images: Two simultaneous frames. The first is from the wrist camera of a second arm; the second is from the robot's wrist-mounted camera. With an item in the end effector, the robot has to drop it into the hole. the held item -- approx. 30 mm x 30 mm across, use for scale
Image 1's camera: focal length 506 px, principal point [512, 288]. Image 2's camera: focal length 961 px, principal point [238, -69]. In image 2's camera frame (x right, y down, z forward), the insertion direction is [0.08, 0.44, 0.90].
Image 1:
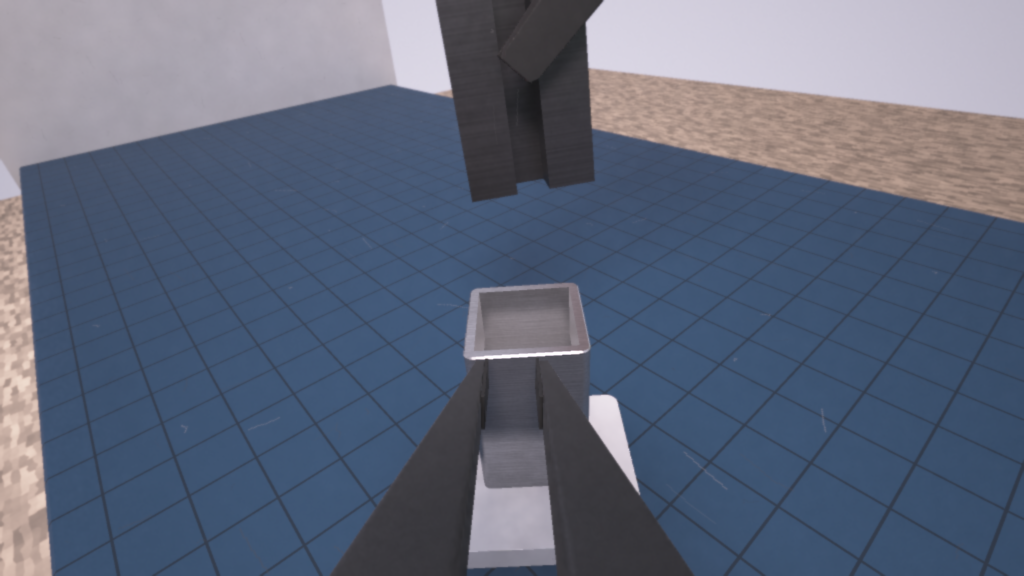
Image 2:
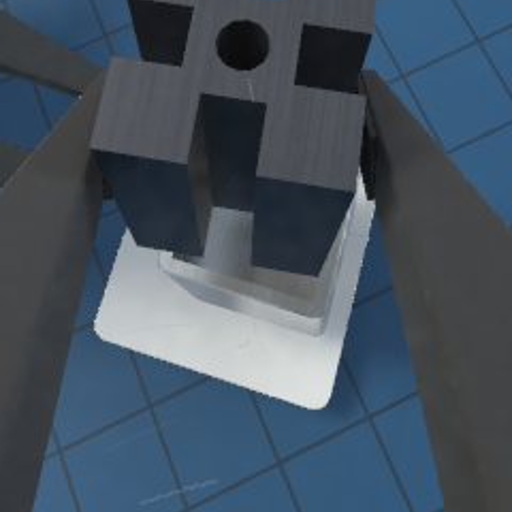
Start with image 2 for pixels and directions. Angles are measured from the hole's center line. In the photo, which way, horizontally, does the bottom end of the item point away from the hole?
Left
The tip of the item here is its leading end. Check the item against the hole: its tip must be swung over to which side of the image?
Right
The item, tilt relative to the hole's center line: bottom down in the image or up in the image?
Down
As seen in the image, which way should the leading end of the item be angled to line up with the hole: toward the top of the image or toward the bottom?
top
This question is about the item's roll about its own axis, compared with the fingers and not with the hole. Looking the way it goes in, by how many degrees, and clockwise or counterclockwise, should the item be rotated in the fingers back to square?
It should be rotated 9° counterclockwise back to square.
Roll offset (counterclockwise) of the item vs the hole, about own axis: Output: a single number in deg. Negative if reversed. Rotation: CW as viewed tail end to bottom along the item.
7
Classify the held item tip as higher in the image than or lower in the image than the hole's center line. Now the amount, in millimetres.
2.4 mm lower
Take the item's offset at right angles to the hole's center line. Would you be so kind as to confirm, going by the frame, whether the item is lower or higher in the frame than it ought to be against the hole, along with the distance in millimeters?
Lower, 2.4 mm
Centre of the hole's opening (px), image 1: [525, 316]
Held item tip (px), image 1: [524, 174]
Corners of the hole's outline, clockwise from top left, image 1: [479, 292], [569, 287], [579, 345], [473, 351]
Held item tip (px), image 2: [241, 171]
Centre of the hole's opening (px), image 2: [261, 207]
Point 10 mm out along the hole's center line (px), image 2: [258, 198]
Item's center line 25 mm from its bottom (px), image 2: [242, 127]
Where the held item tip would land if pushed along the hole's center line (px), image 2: [258, 218]
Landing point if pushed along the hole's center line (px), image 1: [533, 316]
